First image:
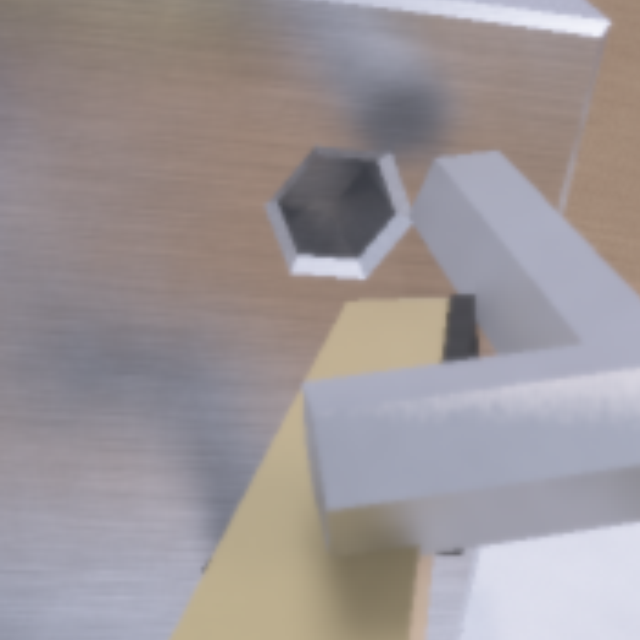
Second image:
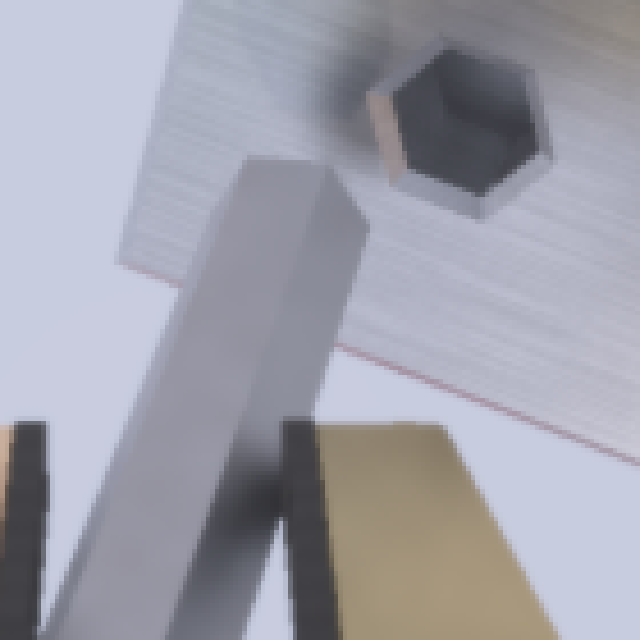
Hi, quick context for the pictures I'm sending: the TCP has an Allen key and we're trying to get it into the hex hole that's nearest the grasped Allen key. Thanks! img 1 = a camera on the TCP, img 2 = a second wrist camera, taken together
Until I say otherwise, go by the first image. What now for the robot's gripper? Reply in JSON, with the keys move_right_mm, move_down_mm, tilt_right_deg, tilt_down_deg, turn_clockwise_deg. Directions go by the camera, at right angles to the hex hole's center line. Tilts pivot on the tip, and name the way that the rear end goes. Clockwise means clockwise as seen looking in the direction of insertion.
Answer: {"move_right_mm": -8.2, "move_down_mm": 3.2, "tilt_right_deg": 5, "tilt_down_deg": 10, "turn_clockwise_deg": 15}
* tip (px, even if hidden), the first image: [469, 206]
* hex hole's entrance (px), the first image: [340, 213]
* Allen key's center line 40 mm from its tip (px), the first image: [597, 368]
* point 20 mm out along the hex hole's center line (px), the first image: [404, 321]
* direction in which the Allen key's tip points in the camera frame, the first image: [-0.24, -0.30, 0.92]
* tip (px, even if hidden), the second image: [292, 214]
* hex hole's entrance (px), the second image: [460, 129]
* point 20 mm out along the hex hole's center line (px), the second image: [380, 253]
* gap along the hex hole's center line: 9 mm
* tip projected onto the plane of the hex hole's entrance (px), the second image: [333, 160]
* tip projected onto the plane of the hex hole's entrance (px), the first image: [437, 162]
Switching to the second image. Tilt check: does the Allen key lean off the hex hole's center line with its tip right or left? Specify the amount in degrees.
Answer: left, 5°
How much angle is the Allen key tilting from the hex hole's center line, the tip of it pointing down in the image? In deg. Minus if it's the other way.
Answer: -10
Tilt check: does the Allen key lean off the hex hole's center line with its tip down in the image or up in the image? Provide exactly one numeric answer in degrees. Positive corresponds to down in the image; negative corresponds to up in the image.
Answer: -10
